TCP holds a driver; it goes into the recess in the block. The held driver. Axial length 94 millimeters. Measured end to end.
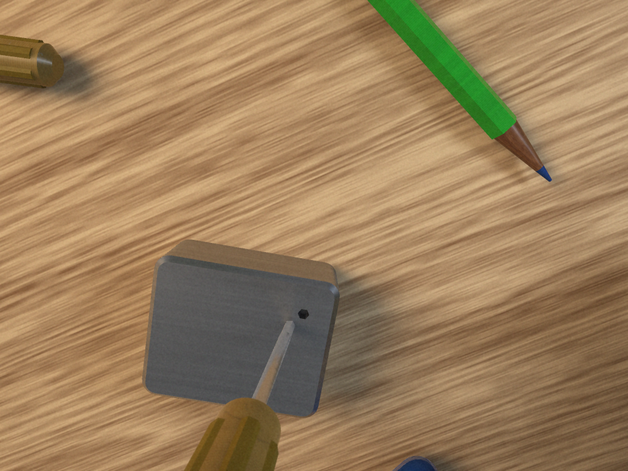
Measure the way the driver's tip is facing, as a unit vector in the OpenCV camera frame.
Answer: [0.09, -0.17, 0.98]

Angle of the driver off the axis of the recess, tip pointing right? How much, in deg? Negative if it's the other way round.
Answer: 6

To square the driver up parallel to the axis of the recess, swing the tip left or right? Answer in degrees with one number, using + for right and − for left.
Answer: -6

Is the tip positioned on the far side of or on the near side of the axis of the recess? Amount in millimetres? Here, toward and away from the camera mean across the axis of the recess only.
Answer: 4.0 mm to the far side

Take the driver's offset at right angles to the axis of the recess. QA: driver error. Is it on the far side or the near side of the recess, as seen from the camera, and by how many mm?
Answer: Far side, 4.0 mm

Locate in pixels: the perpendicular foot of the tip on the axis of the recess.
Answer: (303, 314)

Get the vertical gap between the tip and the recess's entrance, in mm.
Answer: 0.3

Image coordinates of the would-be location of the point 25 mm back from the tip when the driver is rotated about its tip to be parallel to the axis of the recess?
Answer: (285, 362)

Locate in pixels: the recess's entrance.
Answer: (303, 314)

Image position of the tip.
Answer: (290, 325)

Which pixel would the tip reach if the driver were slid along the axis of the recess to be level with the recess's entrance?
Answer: (290, 324)

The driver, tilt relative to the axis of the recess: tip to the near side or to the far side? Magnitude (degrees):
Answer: 2° to the far side

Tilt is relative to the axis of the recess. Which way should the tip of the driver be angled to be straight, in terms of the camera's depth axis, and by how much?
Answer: Toward the camera, 2°
